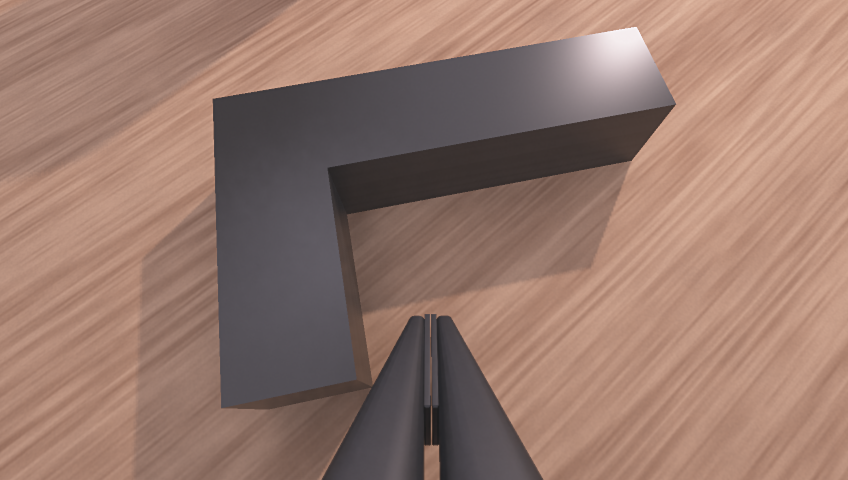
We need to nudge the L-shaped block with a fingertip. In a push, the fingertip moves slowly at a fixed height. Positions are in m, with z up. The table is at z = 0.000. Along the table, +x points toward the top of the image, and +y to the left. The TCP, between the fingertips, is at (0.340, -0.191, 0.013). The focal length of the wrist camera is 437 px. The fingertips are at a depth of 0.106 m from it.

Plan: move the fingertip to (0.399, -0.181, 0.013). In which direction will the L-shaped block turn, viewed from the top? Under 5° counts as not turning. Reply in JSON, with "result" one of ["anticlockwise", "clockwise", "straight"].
{"result": "straight"}

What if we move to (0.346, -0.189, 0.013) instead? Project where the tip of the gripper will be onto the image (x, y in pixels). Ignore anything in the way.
(420, 308)
